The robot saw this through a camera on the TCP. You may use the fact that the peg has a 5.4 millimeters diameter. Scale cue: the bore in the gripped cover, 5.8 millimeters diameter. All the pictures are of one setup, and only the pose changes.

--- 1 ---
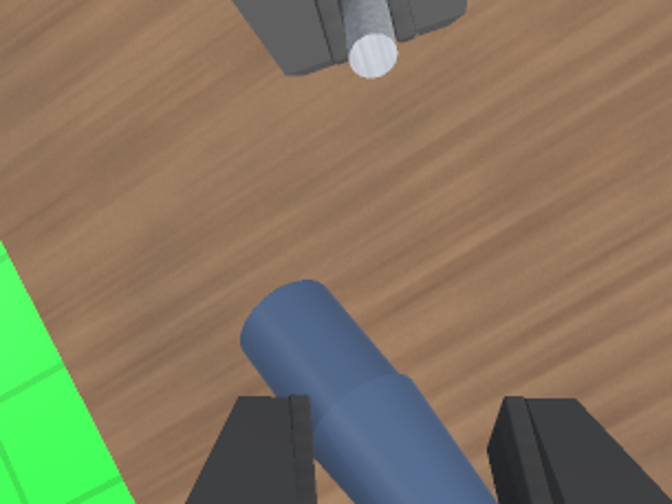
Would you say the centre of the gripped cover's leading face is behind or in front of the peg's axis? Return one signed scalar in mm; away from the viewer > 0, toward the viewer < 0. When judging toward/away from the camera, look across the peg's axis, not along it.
26.8
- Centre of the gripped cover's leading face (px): (284, 319)
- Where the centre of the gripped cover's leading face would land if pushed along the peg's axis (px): (281, 251)
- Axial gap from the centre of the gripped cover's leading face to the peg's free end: 13.0 mm

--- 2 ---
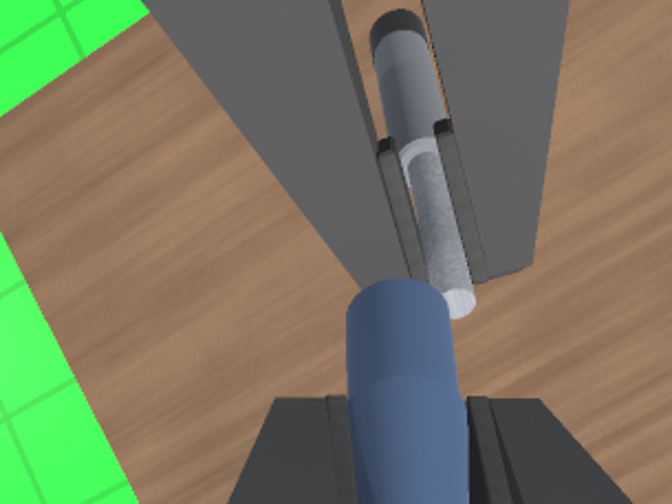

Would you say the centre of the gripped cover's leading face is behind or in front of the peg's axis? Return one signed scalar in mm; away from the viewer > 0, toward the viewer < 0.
-2.9
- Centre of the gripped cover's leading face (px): (397, 316)
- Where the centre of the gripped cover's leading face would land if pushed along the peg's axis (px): (394, 300)
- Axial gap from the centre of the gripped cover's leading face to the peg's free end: 3.1 mm
